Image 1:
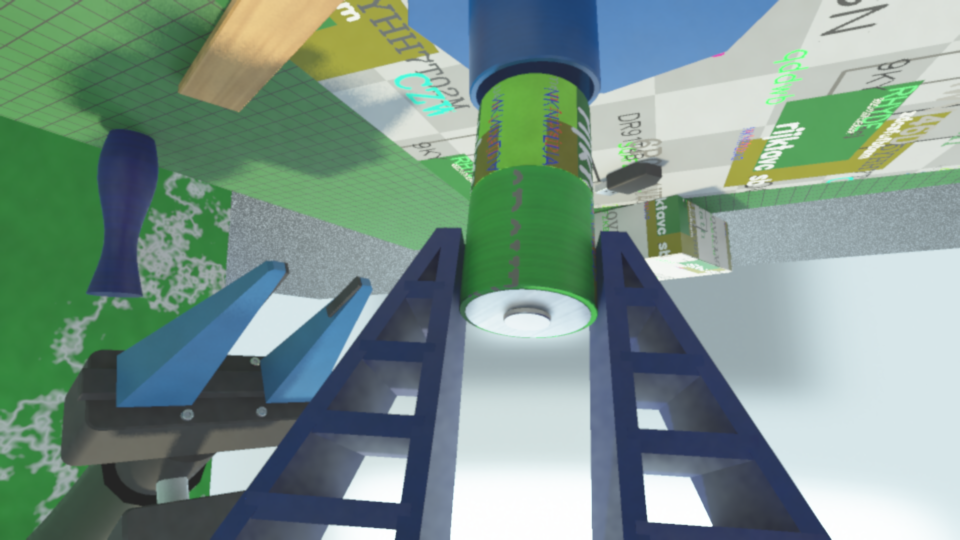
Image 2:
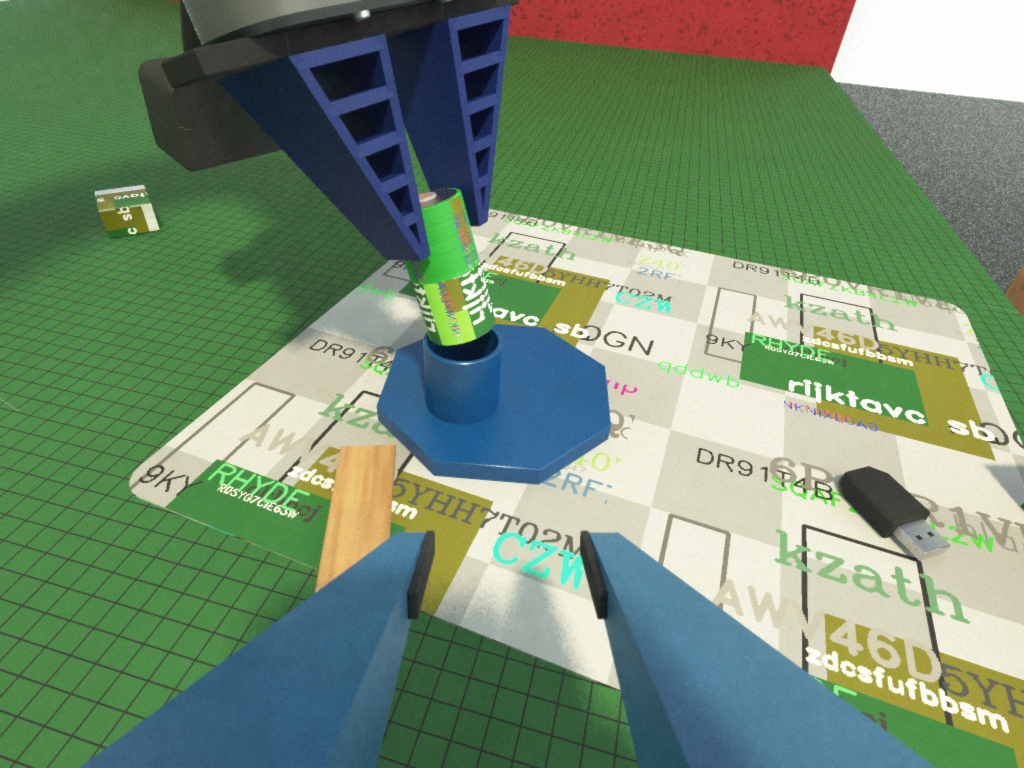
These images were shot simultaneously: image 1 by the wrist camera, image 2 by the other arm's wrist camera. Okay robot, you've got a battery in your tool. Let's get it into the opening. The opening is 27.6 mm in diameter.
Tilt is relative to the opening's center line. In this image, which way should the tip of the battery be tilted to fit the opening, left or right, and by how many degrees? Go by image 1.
Left, 3 degrees

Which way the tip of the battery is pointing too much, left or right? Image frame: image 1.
It points too much to the right.

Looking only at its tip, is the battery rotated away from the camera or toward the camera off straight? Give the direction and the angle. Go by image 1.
Away from the camera, 18°

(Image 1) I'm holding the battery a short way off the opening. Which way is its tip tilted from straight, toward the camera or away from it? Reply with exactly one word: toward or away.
away

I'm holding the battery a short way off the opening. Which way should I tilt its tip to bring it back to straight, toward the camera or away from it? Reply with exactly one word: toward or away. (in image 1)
toward
